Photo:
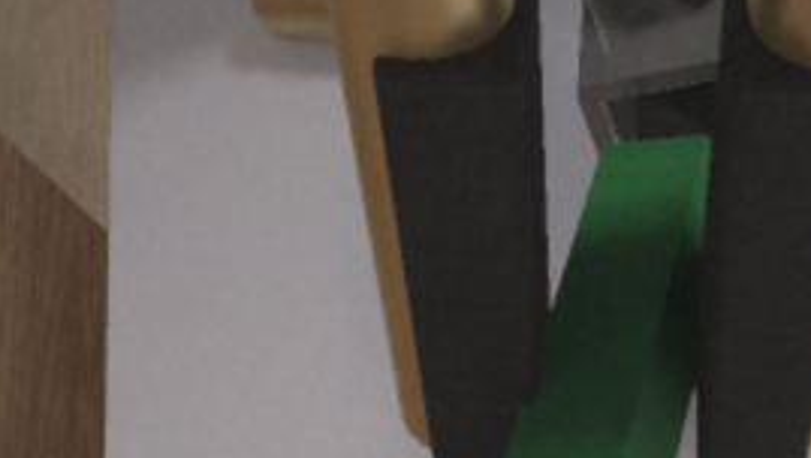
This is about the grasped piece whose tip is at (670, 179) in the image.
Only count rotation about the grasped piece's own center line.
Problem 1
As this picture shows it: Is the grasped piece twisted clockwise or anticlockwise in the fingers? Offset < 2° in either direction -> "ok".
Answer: anticlockwise
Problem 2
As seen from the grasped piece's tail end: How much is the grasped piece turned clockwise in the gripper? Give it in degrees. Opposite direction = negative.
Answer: -19
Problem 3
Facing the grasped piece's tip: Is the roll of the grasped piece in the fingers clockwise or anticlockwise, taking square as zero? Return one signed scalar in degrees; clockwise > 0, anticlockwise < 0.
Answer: 19
